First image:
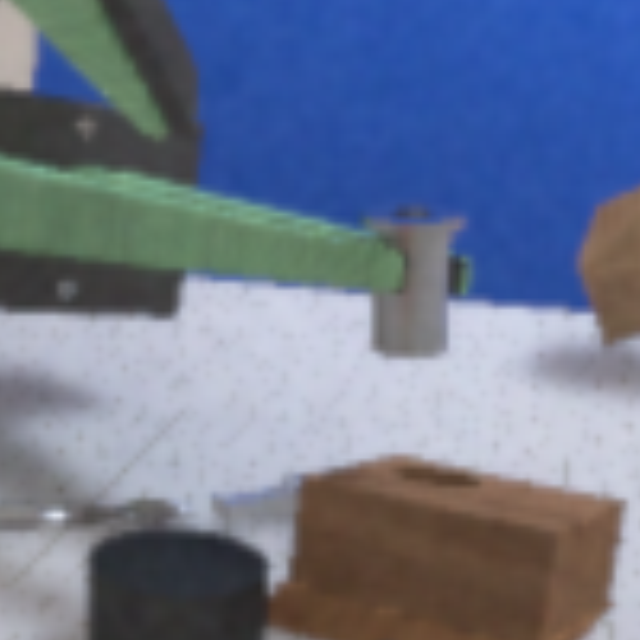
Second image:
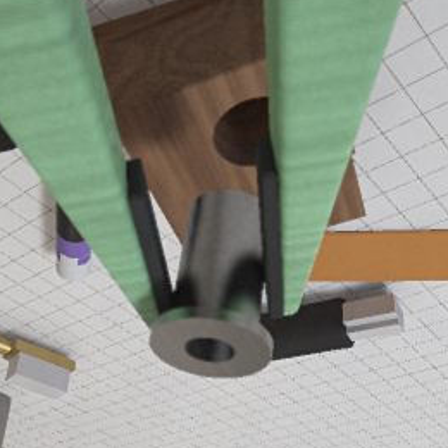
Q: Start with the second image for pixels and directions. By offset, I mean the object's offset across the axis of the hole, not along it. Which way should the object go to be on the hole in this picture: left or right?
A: right
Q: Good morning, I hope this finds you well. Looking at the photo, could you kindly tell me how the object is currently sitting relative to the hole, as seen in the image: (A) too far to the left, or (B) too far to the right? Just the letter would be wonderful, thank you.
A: A
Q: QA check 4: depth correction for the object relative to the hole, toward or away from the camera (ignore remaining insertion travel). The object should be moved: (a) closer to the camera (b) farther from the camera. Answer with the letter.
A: b
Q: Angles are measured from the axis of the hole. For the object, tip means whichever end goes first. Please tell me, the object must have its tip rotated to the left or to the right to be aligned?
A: To the left.
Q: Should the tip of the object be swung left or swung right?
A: It should be swung left.
